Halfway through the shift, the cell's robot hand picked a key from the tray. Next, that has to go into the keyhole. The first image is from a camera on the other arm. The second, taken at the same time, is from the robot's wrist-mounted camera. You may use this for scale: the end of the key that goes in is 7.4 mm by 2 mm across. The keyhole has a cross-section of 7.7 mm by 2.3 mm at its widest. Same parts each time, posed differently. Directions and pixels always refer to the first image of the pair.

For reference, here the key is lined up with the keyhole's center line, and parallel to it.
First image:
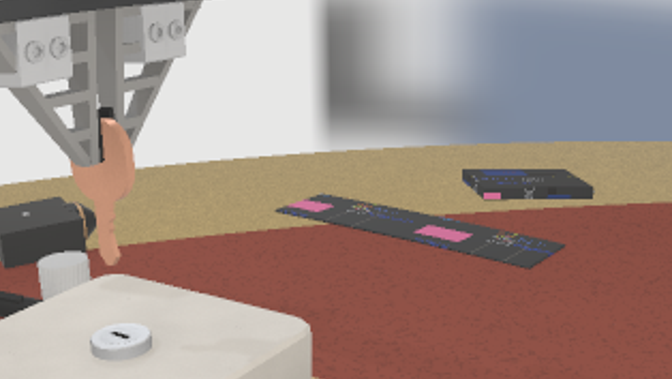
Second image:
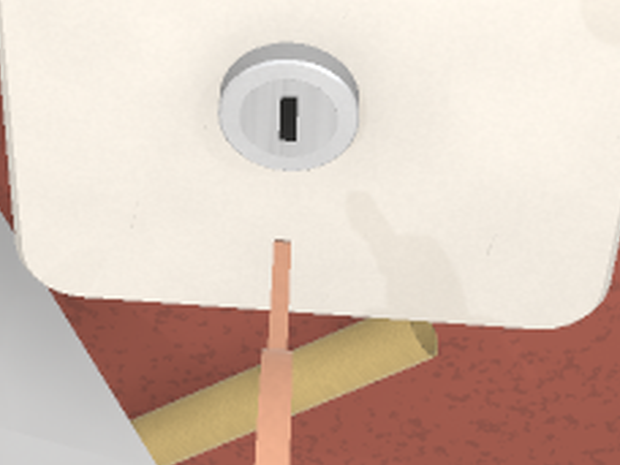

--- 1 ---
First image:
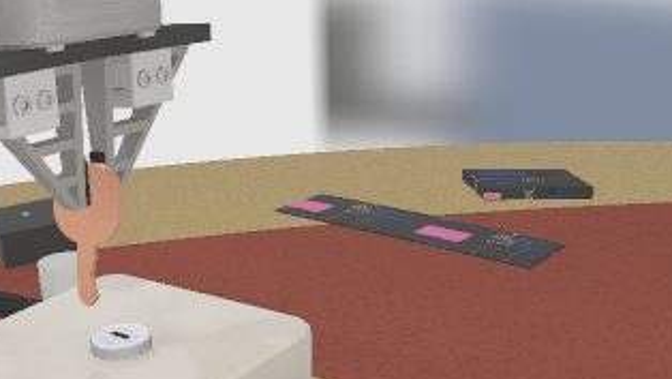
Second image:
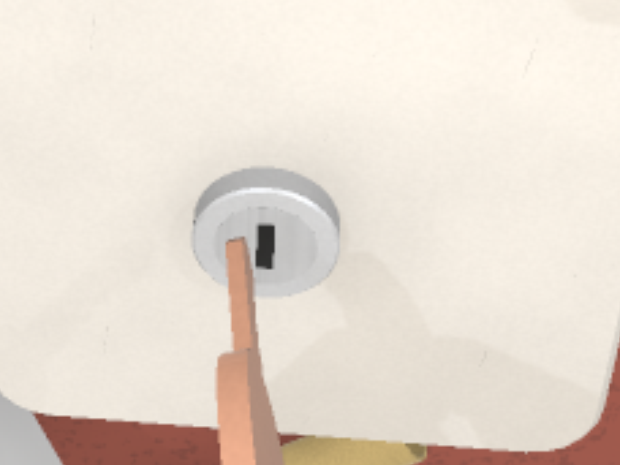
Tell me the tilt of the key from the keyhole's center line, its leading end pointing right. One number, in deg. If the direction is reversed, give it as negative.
-6
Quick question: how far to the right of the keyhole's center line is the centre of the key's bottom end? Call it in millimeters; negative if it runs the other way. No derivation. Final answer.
-8
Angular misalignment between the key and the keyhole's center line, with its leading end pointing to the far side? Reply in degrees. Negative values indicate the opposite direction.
-5
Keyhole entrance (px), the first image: x=120, y=335
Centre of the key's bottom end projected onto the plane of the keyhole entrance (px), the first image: x=93, y=332
